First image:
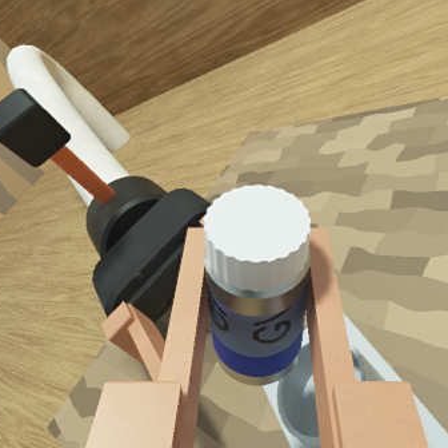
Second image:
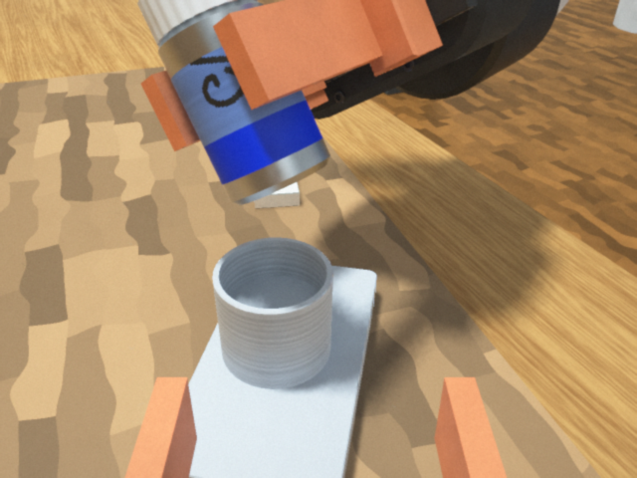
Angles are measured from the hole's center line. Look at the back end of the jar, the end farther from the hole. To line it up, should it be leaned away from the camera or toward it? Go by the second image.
Toward it
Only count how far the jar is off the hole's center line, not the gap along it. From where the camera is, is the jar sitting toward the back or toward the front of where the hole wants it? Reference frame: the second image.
front
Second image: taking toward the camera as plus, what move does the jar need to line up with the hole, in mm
-4 mm
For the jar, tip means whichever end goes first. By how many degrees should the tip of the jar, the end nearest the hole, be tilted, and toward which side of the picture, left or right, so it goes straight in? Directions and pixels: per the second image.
23.1° to the left
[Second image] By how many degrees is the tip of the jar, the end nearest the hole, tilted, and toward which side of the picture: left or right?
23.1° to the right
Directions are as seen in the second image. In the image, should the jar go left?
Yes
